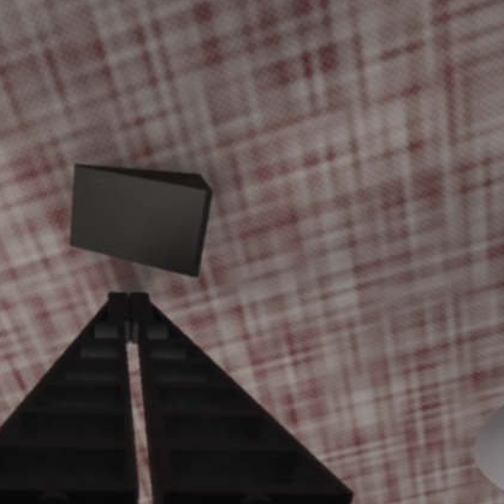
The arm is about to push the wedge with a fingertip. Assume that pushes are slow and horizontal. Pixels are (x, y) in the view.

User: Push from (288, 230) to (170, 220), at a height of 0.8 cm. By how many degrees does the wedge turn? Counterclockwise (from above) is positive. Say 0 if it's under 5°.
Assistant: 0

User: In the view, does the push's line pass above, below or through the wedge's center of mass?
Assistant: Through it
